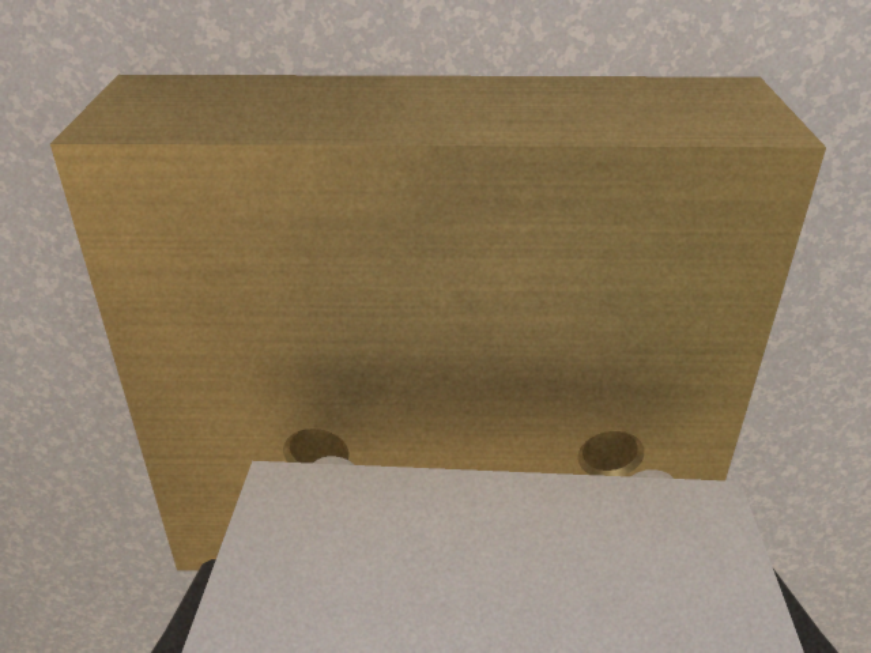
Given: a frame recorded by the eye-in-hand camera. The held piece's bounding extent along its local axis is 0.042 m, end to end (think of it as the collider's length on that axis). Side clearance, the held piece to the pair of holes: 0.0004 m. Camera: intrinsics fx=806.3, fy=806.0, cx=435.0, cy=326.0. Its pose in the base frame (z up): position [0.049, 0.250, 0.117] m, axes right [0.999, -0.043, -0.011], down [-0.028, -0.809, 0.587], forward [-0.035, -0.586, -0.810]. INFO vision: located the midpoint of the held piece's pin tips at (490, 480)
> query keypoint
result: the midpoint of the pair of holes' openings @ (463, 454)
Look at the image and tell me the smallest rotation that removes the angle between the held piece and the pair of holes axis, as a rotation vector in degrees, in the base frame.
[3, 3, 0]
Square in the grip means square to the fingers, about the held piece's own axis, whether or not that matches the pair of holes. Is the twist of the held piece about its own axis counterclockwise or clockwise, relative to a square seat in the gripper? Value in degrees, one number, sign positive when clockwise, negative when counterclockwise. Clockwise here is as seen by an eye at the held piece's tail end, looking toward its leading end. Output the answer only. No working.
0
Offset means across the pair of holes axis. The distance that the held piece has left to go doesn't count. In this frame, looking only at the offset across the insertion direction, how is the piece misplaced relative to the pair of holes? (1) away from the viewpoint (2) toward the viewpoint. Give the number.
2
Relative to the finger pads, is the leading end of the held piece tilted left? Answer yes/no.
no
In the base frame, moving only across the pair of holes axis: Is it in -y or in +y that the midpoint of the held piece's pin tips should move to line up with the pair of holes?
-y
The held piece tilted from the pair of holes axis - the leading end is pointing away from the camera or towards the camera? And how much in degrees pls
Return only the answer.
away, 3°
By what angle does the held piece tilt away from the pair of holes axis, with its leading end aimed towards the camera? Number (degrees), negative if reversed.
-3
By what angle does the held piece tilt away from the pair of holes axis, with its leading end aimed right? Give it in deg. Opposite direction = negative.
3
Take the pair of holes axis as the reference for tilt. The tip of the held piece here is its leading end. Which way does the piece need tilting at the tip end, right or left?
Left
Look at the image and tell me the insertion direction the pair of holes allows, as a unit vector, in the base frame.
[0.00, 0.00, -1.00]
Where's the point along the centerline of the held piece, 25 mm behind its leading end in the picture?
(490, 622)
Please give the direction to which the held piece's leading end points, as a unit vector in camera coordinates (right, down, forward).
[0.06, -0.54, 0.84]
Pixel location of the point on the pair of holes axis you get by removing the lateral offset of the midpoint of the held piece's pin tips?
(464, 490)
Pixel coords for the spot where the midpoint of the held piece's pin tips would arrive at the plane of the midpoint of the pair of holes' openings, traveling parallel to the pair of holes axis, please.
(488, 444)
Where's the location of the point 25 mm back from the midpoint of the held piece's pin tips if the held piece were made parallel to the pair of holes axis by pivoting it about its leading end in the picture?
(499, 630)
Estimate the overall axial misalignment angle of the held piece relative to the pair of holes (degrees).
4°
